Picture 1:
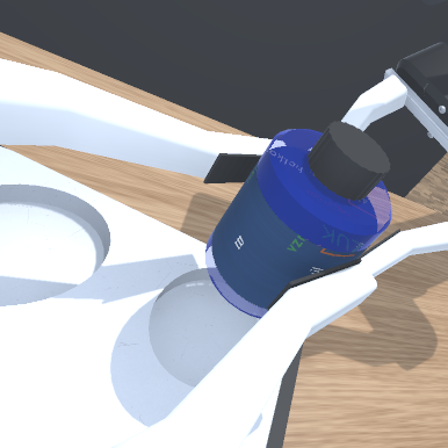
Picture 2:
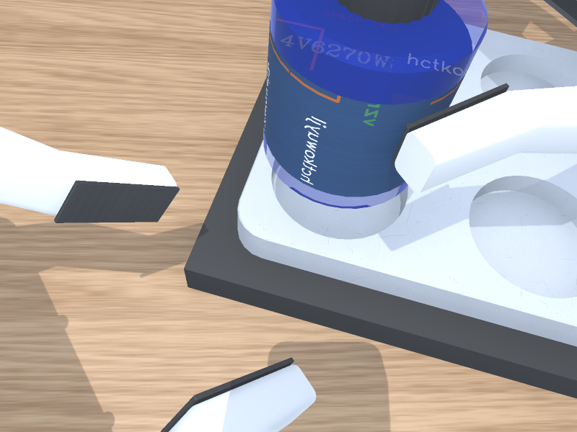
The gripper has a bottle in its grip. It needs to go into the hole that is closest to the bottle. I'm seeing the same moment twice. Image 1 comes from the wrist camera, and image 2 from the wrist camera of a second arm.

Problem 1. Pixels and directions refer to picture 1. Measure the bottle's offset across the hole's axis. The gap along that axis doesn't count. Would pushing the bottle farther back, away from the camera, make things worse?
Yes
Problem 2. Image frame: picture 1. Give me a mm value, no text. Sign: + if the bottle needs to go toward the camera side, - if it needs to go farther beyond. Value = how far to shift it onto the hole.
9.8
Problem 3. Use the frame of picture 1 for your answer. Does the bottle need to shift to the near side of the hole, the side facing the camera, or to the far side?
near
